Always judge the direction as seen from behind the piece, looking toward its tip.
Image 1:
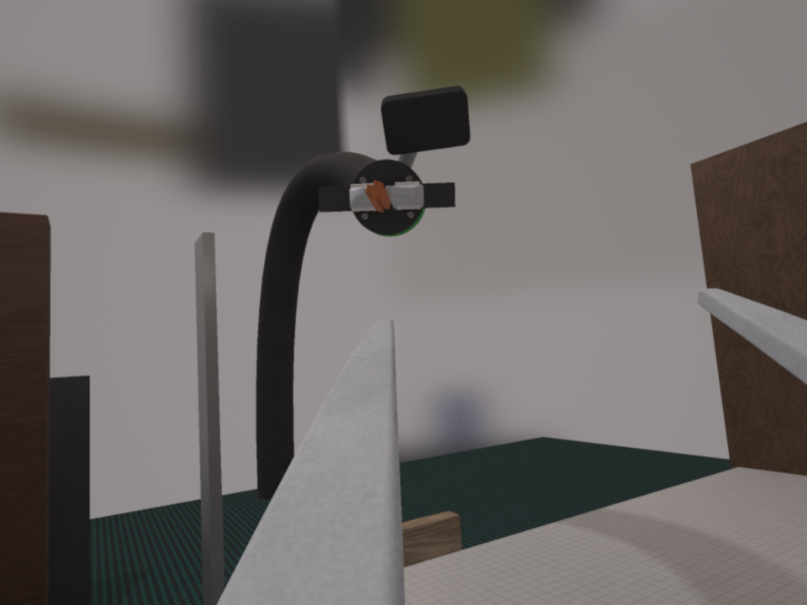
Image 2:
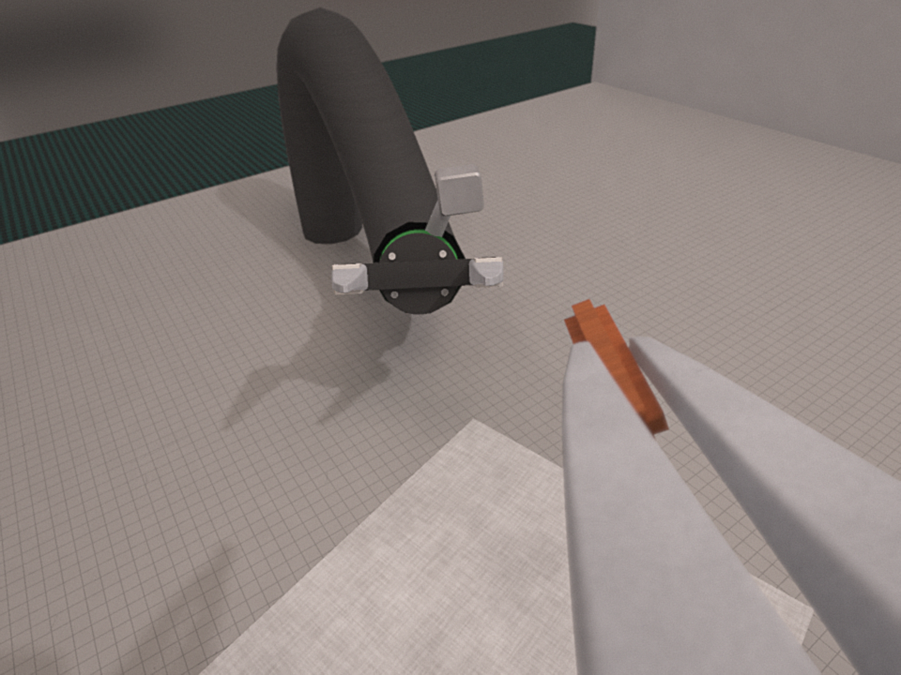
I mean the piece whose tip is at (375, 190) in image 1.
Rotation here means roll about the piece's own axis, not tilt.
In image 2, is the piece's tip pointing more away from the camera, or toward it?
Away
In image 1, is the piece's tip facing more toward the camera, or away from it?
Toward
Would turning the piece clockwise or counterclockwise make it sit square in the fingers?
Clockwise
